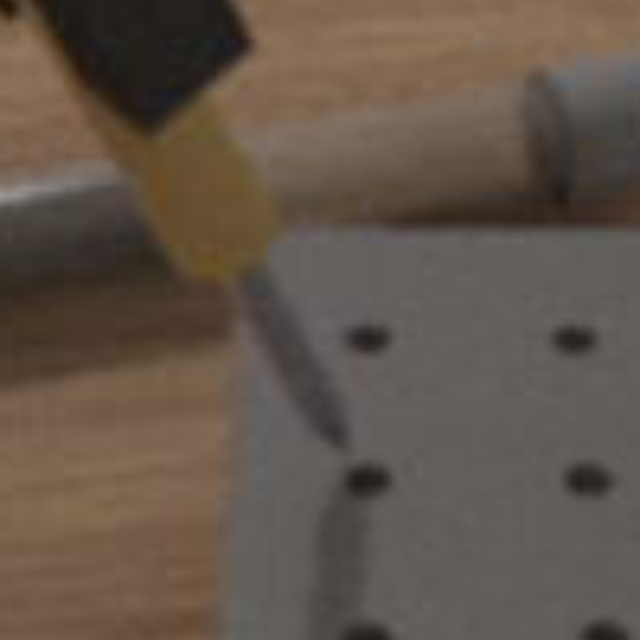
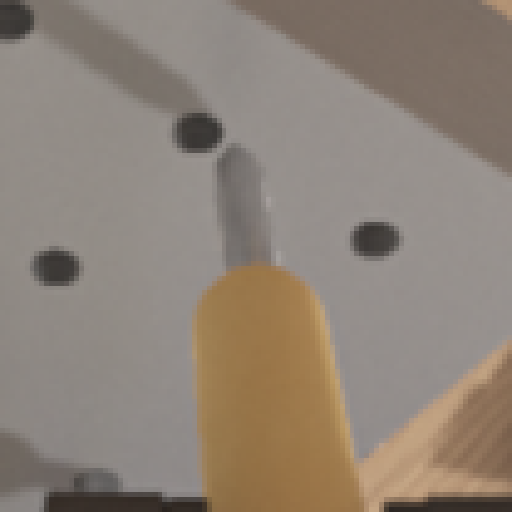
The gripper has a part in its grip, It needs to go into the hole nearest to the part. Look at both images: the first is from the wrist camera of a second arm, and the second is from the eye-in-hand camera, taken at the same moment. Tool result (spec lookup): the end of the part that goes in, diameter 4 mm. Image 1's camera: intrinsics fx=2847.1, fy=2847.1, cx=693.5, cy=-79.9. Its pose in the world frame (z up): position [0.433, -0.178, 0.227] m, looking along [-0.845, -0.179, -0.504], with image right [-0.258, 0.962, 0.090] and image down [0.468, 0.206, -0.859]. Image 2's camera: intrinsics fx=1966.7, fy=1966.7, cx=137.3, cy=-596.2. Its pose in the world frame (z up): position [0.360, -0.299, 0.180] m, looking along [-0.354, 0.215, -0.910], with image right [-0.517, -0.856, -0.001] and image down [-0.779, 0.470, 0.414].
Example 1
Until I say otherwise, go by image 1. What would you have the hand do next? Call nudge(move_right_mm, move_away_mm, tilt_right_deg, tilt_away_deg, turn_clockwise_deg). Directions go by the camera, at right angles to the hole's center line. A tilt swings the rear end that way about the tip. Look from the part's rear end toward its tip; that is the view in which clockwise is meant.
nudge(1.9, -2.3, 19, 16, 0)
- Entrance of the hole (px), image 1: [367, 480]
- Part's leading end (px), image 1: [347, 451]
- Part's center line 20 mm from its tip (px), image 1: [273, 324]
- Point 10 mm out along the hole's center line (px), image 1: [371, 392]
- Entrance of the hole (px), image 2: [197, 133]
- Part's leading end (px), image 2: [233, 145]
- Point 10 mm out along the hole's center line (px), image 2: [200, 229]
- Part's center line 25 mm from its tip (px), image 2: [252, 281]
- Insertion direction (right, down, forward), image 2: [0.00, -0.41, 0.91]
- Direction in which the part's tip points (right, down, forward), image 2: [0.00, 0.00, 1.00]
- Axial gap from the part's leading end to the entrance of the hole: 1 mm
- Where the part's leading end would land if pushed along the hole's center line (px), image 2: [233, 133]
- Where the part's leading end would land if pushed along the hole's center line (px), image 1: [346, 462]

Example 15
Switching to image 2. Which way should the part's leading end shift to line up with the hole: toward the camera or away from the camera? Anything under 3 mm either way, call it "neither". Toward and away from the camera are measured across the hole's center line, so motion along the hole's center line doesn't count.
neither
